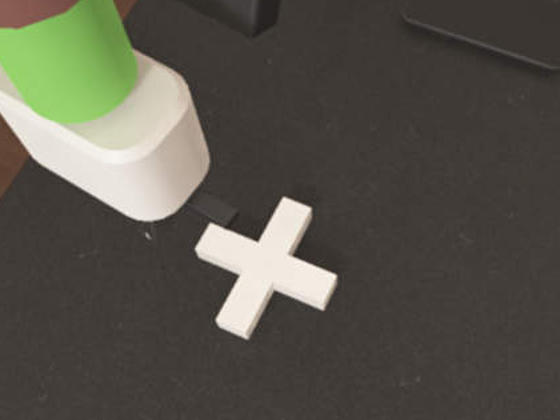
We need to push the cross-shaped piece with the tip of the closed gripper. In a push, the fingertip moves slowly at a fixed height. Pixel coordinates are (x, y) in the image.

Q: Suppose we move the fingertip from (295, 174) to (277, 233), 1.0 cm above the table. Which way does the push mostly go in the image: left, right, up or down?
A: down

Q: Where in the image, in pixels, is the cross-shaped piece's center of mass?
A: (266, 266)

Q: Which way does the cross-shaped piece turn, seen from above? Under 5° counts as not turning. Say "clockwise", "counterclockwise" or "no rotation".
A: no rotation
